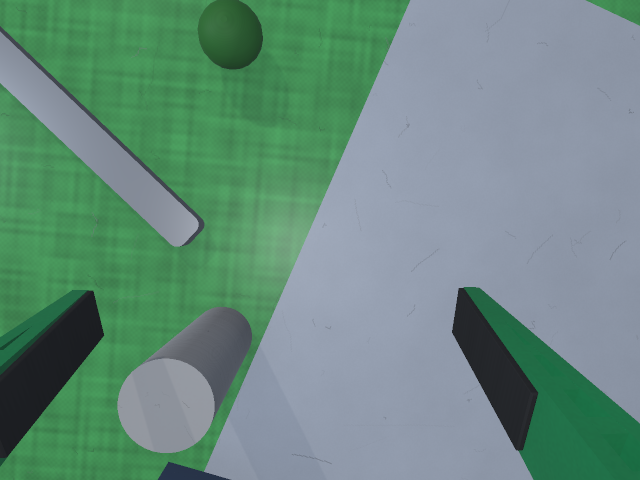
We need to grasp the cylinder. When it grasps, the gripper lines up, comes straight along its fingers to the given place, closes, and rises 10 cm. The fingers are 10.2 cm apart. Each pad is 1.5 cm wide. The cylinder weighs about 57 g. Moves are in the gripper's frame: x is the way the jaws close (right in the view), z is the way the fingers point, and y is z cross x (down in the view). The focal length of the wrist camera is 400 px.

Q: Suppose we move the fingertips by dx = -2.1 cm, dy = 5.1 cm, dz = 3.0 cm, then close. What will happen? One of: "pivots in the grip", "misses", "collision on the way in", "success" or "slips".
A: success

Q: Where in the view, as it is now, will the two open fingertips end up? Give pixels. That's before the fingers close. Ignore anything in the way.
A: (109, 381) and (363, 379)

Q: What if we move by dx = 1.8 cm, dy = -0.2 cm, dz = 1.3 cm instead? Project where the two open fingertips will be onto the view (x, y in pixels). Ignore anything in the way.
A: (176, 284) and (497, 282)

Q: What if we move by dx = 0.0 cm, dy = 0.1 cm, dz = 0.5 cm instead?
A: (108, 305) and (448, 302)

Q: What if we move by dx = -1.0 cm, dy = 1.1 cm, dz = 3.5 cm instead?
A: (123, 286) and (393, 284)

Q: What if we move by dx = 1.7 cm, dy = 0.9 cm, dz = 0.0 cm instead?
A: (163, 337) and (506, 334)
